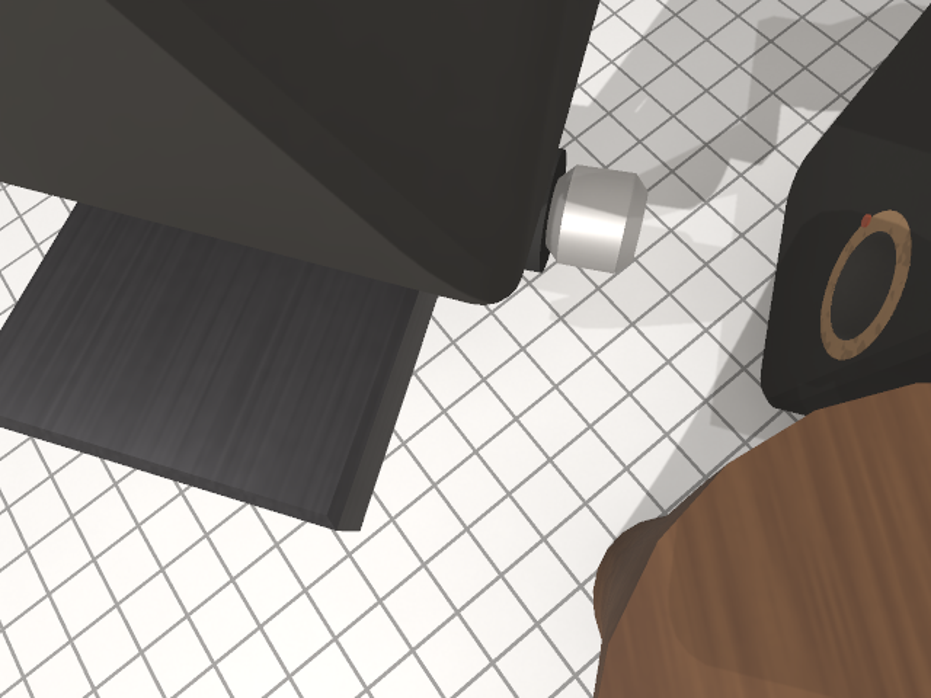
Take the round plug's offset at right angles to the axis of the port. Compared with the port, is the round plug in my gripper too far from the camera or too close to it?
It's too far from the camera.

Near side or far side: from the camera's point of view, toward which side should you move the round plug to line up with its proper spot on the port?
Near side

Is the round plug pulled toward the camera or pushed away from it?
pushed

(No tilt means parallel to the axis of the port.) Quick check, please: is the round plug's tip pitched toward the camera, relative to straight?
Yes

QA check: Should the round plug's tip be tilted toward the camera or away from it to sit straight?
The tip should be tilted 2° away from the camera.

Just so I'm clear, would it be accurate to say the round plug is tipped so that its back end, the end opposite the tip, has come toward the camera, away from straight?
No

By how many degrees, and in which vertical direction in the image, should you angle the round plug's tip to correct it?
2° down

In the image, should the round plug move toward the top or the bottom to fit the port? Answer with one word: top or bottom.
bottom

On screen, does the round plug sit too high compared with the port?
Yes
